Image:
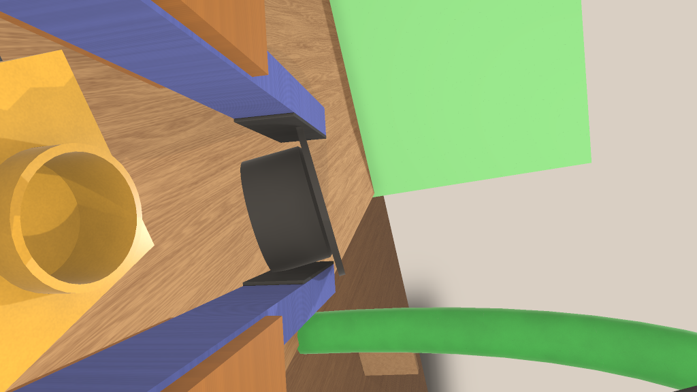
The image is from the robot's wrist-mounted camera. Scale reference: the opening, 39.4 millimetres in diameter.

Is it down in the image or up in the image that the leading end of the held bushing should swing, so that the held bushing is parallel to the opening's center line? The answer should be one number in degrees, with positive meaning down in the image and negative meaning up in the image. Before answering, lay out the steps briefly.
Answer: Leading end at x=260, y=217
20 mm back along its center line: x=319, y=200
If it were straight, that would be at x=318, y=214
The difference has a component of 13.6 px up in the image
At about 3.1 px/mm, that's 13.6 / 3.1 = 4.4 mm
Its back end leans asin(4.4 / 20) = 13° that way, so its leading end points down in the image
=> -13

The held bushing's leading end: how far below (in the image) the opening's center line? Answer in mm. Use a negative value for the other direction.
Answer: 3.4

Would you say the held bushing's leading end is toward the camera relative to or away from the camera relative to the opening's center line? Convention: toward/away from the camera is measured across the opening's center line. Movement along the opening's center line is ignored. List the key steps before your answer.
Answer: Leading end at x=260, y=217, opening at x=87, y=217
Gap along the axis ≈ 45.1 mm
Pushed straight in, it lands at x=143, y=224
Its miss has a component of 55.3 px away from the camera
Scale that way ≈ 2.43 px/mm
Offset = 55.3 / 2.43 = 22.8 mm
=> away

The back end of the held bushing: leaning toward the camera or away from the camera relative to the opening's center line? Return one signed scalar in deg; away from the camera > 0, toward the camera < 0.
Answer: 17
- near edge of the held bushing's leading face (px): x=248, y=214
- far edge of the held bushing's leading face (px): x=269, y=219
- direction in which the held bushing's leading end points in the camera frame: [-0.96, 0.28, -0.06]
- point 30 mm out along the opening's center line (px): x=174, y=211
